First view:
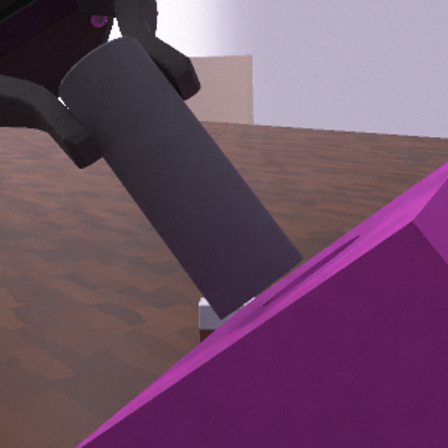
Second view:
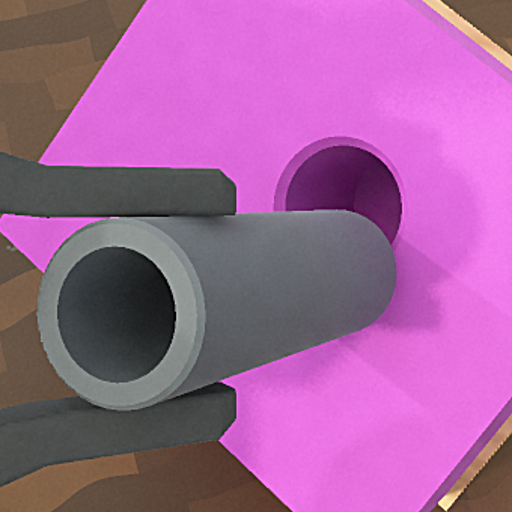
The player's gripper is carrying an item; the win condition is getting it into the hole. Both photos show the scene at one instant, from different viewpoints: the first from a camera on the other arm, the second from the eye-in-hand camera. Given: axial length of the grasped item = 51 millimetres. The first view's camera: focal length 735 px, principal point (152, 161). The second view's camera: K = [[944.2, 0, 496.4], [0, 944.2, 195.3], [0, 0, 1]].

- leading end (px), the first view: (262, 289)
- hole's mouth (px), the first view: (311, 270)
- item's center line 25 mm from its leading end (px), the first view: (177, 175)
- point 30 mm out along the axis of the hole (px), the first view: (209, 137)
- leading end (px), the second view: (337, 271)
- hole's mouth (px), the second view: (339, 208)
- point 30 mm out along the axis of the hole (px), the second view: (234, 211)
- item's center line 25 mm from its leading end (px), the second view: (252, 288)
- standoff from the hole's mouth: 2.5 mm
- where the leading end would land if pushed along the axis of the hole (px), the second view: (344, 270)
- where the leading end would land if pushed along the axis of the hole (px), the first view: (271, 301)
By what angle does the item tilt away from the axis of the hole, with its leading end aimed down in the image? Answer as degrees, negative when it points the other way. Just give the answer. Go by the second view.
0
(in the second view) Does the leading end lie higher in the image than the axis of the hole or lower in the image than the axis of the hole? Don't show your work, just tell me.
lower
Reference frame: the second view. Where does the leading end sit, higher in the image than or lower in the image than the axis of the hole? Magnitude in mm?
9.2 mm lower
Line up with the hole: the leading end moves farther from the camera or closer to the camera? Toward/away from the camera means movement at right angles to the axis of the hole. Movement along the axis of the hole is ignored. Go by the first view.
farther
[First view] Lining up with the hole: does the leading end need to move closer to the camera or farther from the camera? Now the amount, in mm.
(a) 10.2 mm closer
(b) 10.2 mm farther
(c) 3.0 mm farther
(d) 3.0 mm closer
c
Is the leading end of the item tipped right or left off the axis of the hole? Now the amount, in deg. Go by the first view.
0°
